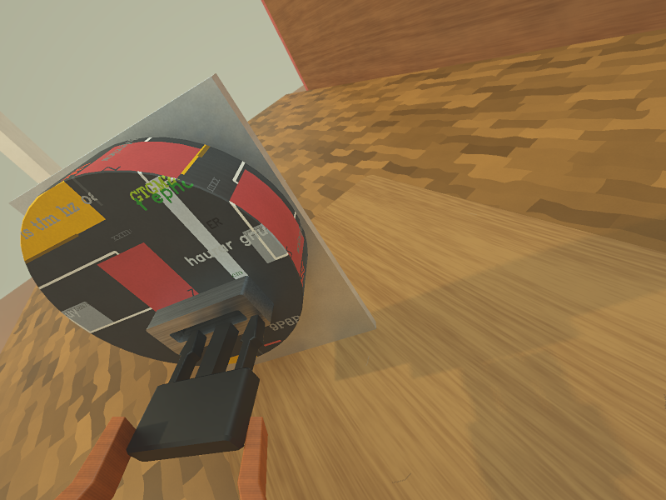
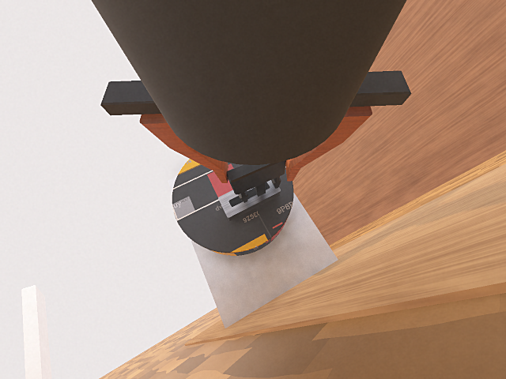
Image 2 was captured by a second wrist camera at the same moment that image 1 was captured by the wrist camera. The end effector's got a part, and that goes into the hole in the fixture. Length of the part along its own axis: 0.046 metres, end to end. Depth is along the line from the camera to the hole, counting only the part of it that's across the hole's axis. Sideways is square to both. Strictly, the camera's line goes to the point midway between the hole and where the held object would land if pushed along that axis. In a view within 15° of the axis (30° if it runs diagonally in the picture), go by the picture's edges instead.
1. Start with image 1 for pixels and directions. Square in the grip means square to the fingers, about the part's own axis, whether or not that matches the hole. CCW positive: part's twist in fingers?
+23°

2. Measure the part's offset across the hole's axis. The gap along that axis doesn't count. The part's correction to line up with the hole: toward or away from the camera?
Away

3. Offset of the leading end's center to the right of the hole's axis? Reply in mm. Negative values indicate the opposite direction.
7.8

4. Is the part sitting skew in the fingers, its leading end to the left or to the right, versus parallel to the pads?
right

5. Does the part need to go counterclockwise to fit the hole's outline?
Yes

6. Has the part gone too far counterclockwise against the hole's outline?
No
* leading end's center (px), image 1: (228, 327)
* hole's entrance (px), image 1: (207, 327)
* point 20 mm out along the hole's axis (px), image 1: (190, 372)
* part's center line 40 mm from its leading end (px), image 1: (188, 432)
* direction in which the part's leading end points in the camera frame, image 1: [0.05, -0.62, 0.78]
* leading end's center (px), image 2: (260, 192)
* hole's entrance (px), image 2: (249, 194)
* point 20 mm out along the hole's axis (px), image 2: (248, 184)
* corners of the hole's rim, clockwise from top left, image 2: (228, 200), (266, 181), (270, 187), (231, 207)
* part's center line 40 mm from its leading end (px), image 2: (257, 168)
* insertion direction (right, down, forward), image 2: [0.03, 0.40, 0.92]
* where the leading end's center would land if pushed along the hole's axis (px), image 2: (260, 192)
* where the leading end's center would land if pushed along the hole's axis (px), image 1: (228, 325)

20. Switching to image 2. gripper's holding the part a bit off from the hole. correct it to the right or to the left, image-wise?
to the left

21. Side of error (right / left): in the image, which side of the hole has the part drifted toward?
Right

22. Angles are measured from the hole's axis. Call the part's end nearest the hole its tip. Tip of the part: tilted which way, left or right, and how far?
3° to the right

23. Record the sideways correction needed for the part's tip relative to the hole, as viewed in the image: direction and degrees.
Left, 3°
